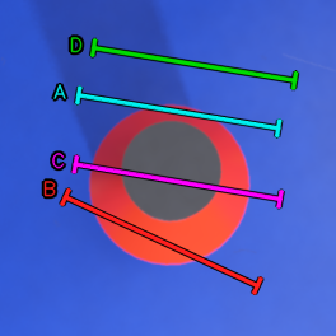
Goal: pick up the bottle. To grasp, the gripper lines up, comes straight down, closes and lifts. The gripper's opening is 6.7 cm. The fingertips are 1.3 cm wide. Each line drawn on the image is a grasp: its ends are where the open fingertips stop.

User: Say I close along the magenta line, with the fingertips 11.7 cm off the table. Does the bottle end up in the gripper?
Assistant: Yes.
